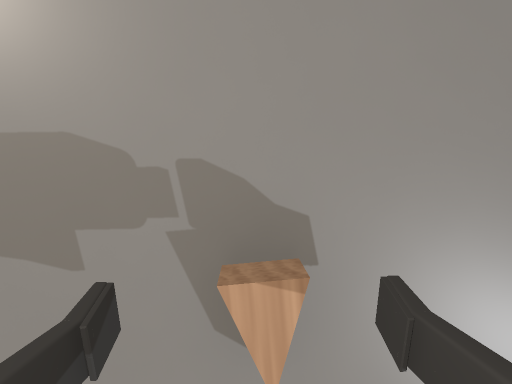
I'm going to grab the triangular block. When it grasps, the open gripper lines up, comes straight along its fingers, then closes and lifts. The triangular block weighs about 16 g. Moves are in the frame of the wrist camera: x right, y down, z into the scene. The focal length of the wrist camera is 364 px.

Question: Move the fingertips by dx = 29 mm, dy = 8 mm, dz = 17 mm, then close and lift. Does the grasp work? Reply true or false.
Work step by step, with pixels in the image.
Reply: Open fingertips: [200, 312] and [429, 306]
Their height above the table: 16 mm
Way in: clear.
The fingers overlap it by 18 mm from their tips.
Width at the pads: 33 mm
Once gripped, the pads press on it head-on.
Weight: about 16 g
Center of mass: [264, 307]
The pads can hold that.
Answer: true
